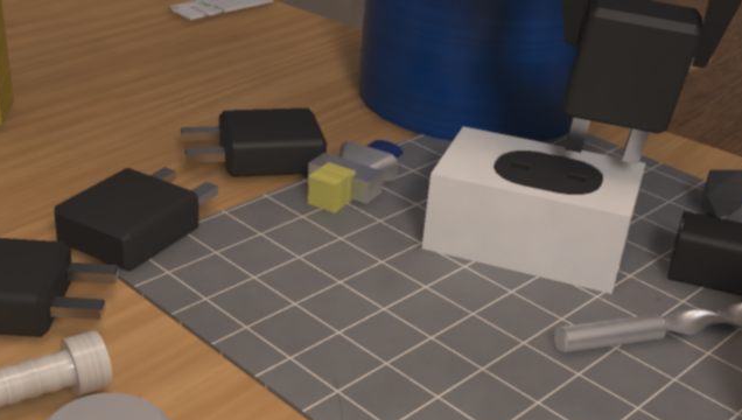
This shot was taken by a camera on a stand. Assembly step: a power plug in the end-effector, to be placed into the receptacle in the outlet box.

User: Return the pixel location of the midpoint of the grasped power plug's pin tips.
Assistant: (601, 154)
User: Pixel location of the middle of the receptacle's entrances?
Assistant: (548, 171)
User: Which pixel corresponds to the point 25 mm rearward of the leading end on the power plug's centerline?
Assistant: (618, 99)
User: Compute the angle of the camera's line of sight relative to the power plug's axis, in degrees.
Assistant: 57 deg
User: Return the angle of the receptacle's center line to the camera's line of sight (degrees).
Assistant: 65 deg
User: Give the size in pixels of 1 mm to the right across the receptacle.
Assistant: 2.6
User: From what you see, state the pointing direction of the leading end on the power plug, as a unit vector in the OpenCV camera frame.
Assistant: [-0.07, 0.73, 0.68]
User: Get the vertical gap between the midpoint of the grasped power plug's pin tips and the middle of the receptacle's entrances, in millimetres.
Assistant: 6.8 mm
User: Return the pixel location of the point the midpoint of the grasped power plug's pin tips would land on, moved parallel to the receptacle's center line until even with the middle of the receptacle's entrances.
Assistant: (597, 170)
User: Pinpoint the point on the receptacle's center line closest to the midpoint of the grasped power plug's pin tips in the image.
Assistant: (551, 155)
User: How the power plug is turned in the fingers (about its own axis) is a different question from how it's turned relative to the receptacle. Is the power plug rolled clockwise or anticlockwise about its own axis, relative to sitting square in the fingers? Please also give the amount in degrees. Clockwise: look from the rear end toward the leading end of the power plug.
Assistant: Anticlockwise, 7 deg
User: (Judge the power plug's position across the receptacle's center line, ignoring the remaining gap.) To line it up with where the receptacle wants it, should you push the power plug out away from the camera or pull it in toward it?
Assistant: Pull in
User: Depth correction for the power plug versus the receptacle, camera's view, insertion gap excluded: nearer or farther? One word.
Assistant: nearer
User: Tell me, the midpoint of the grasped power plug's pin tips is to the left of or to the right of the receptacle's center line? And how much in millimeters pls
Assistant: Right, 18.4 mm
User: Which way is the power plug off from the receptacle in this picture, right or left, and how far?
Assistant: Right, 18.4 mm
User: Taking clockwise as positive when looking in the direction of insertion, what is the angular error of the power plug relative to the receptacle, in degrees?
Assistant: -8°
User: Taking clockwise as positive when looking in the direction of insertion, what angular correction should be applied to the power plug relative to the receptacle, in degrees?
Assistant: 8°
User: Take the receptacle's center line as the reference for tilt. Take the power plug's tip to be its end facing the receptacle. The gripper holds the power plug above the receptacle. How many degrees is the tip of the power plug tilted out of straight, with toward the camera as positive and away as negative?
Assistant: -9°
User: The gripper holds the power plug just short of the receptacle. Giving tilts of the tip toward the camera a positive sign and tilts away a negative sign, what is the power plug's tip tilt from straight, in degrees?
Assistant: -9°
